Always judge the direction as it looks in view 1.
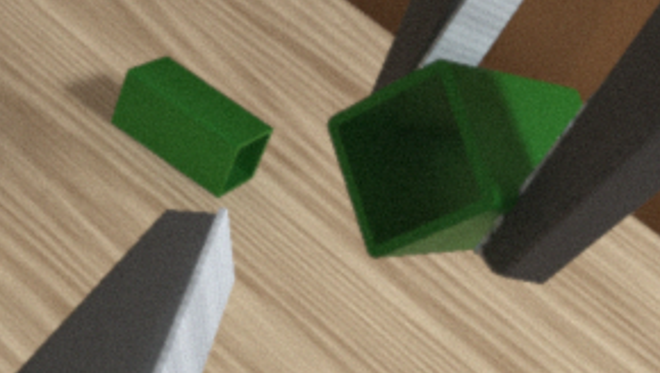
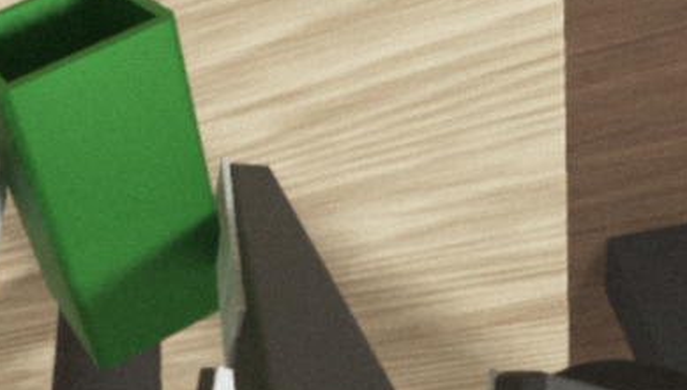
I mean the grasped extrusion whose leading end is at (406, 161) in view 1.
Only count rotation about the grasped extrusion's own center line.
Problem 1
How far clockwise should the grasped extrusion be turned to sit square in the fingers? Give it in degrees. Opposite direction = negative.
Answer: -28
